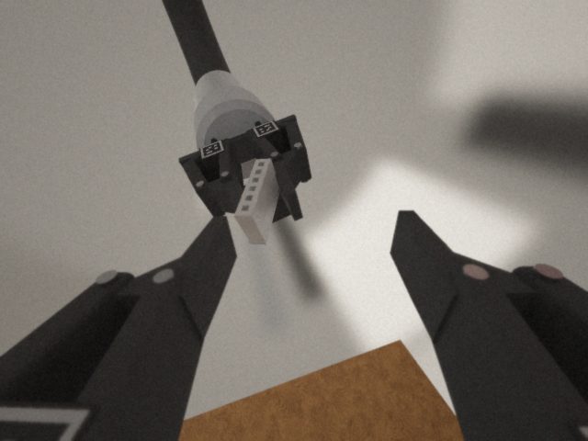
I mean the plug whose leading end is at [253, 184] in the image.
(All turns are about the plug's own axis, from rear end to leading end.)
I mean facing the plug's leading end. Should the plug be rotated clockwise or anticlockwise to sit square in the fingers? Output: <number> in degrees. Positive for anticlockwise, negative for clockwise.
30
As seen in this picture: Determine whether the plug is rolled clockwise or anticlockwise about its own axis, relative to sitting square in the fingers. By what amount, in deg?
clockwise, 30 degrees
